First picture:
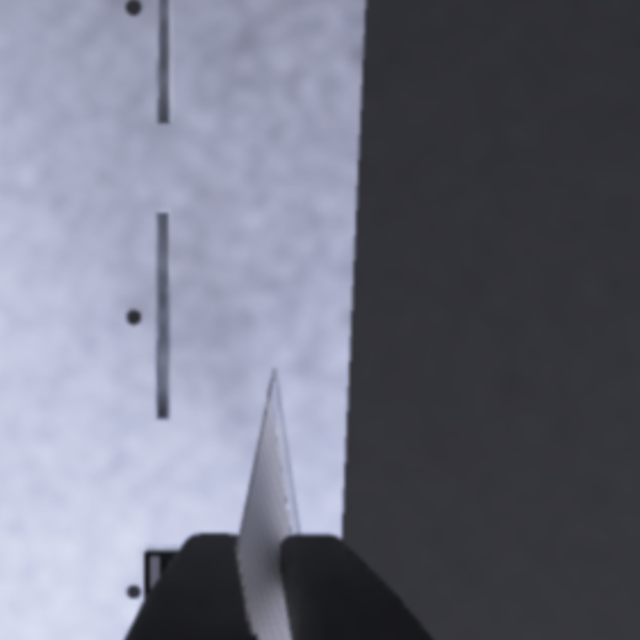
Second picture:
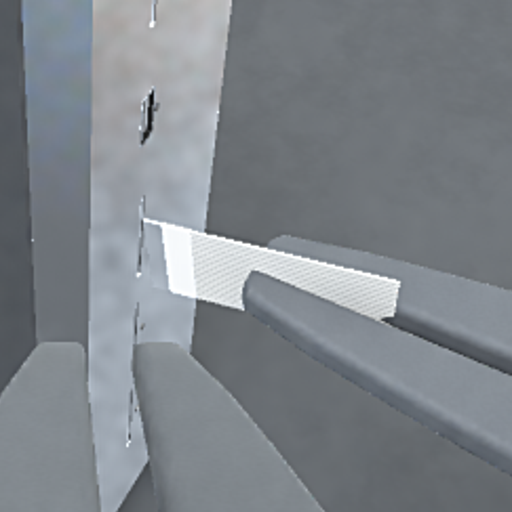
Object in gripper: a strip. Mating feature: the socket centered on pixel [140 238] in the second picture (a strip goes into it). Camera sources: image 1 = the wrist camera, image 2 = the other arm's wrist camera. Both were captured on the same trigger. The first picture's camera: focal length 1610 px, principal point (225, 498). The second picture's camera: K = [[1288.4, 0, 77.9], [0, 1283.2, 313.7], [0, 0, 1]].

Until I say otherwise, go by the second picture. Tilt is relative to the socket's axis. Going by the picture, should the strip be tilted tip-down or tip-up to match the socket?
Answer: tip-up

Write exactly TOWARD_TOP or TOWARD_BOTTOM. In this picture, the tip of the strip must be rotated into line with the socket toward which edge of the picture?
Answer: TOWARD_TOP

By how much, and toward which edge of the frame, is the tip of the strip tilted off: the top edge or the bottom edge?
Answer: 8° toward the bottom edge

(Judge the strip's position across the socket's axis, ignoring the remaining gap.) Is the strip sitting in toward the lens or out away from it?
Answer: in
